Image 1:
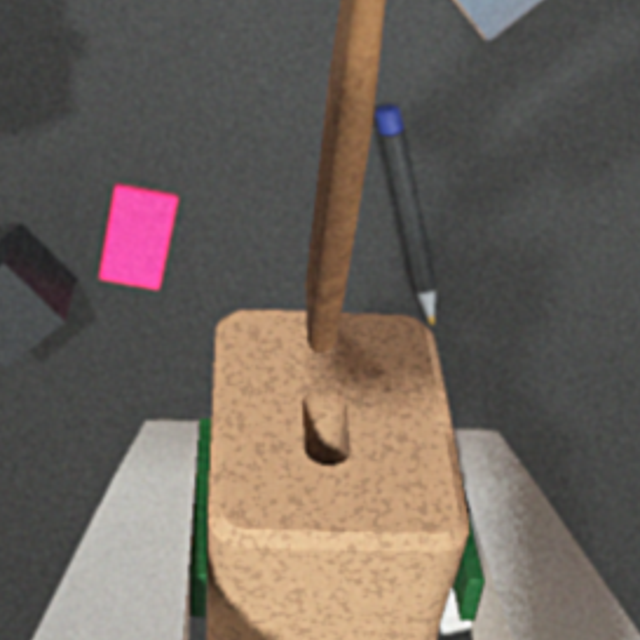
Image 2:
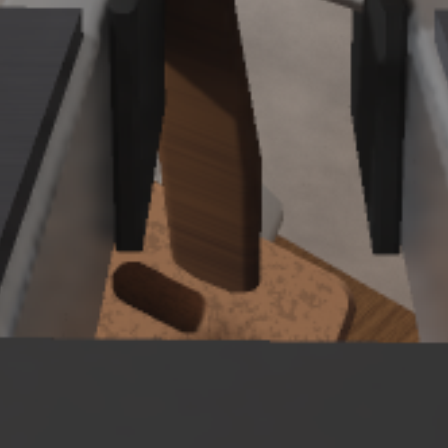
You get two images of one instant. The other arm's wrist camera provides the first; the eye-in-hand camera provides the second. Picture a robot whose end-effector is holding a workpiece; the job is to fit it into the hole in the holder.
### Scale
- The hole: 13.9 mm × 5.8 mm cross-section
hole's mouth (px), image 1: (325, 426)
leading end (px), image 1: (317, 330)
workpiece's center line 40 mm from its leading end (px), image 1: (352, 78)
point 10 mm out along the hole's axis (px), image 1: (332, 366)
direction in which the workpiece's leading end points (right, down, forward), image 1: [-0.01, 0.48, 0.88]
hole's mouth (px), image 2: (160, 297)
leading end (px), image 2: (216, 277)
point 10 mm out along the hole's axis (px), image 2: (175, 277)
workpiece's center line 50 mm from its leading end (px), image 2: (204, 86)
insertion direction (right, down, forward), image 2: [-0.21, 0.47, 0.86]
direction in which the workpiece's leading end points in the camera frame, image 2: [0.03, 0.57, 0.82]
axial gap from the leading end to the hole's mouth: 12 mm
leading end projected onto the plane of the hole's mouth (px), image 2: (196, 301)
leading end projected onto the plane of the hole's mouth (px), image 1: (310, 401)

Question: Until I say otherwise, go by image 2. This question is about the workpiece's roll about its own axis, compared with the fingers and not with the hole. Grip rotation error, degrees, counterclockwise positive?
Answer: -22°

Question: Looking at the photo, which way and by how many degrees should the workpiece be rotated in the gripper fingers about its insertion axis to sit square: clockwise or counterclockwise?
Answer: counterclockwise, 22°

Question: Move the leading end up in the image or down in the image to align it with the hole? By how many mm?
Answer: 0 mm

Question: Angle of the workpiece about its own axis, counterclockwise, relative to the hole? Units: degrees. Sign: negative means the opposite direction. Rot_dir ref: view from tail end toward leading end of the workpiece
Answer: 0

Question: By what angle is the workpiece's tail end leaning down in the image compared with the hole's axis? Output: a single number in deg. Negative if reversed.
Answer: -6

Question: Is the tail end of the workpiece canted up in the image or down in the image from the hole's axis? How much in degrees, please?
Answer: up, 6°

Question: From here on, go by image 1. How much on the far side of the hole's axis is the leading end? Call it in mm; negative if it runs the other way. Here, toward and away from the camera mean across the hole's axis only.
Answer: 4
